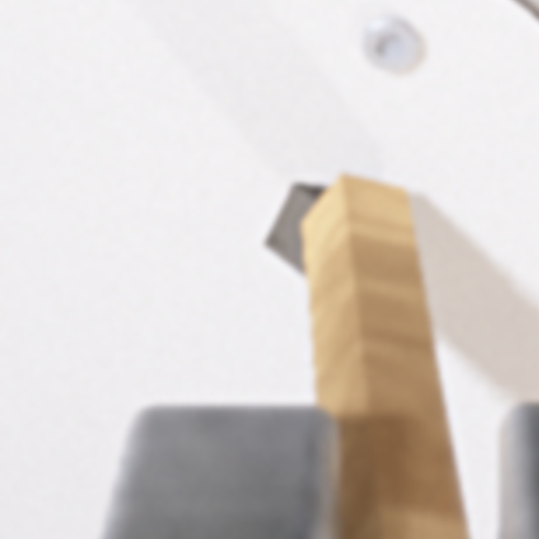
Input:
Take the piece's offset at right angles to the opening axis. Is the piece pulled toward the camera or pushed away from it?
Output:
pulled

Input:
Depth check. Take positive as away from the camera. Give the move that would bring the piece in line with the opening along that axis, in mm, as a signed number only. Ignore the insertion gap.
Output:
+2

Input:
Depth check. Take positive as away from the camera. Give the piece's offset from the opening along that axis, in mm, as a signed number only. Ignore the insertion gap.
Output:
-2

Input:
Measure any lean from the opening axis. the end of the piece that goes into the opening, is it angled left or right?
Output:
left

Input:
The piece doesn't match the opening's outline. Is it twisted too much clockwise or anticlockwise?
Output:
clockwise

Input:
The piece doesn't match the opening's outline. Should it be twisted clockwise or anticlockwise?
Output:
anticlockwise

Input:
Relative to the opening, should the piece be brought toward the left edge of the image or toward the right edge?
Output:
It should be brought toward the left edge.
